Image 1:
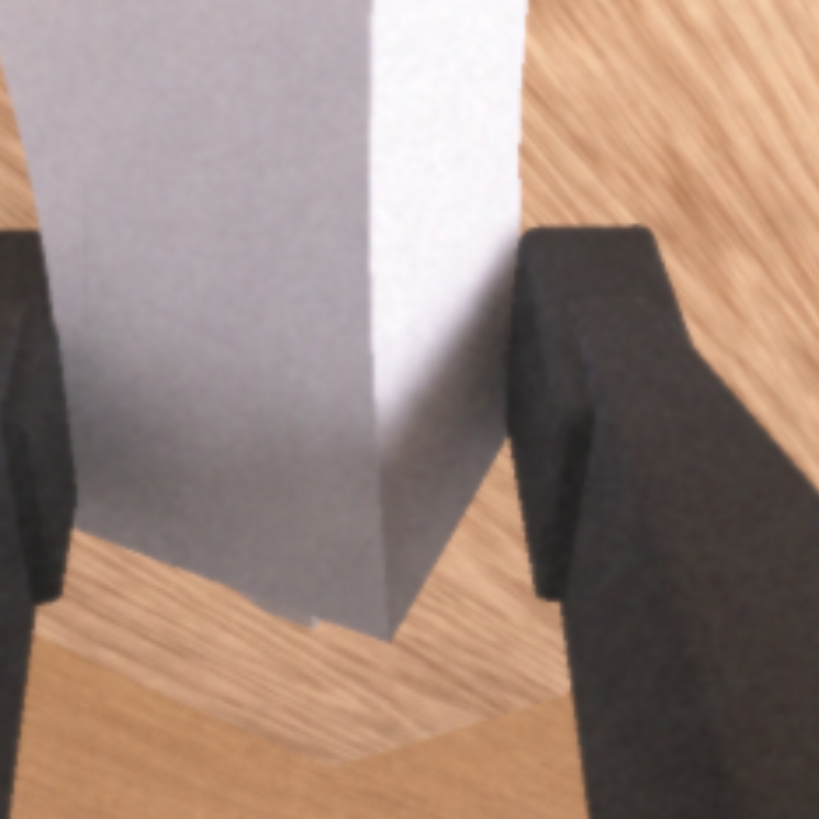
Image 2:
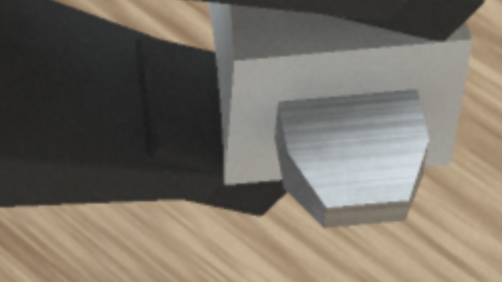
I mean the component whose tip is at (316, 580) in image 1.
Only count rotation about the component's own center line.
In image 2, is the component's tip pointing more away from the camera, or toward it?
Toward
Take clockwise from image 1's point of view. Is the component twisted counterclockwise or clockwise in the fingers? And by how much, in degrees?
27.1° clockwise
